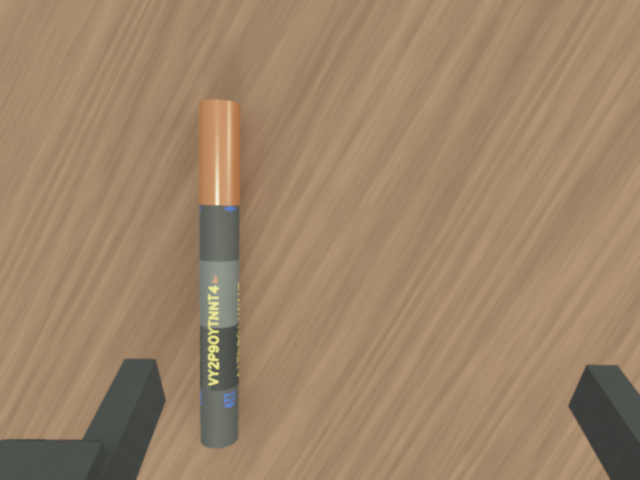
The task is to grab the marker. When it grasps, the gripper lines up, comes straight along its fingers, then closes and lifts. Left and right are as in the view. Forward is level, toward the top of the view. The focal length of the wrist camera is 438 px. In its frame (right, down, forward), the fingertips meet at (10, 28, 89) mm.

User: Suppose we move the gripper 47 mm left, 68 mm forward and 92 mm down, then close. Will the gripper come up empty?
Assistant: No

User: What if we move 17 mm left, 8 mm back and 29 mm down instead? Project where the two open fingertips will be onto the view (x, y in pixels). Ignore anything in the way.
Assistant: (141, 361) and (448, 365)

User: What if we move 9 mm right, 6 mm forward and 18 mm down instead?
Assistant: (225, 321) and (569, 326)

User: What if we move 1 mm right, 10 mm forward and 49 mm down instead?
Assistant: (222, 281) and (489, 285)

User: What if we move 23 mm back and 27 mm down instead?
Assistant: (202, 416) and (510, 421)
